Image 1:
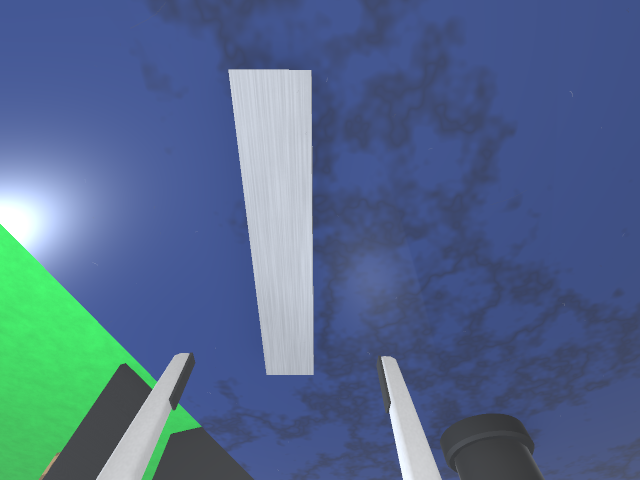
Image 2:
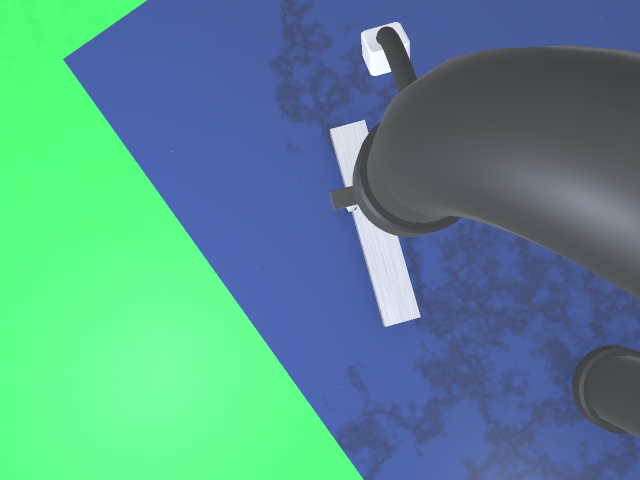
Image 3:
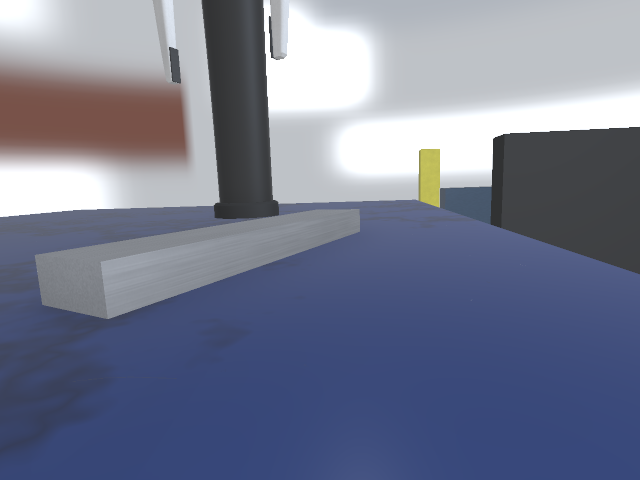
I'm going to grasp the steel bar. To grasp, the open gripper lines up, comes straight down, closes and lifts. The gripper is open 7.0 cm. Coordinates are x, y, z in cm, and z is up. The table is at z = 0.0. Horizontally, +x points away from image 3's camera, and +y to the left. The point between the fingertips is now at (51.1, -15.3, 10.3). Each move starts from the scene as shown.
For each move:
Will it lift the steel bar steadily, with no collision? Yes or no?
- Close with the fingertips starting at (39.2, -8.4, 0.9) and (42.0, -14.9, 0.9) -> No
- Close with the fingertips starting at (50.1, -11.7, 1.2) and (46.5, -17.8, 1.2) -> No
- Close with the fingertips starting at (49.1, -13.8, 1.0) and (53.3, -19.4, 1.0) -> No
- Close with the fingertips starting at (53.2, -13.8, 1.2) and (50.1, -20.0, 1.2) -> Yes
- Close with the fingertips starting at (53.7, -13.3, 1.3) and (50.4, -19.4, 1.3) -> Yes
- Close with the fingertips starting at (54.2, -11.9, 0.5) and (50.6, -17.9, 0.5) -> No
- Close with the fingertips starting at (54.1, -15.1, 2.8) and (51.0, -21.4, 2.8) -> No
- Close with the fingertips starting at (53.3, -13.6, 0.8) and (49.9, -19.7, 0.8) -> Yes
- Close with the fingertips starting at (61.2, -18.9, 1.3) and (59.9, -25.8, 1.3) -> No
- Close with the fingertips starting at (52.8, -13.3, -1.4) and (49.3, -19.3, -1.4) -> No
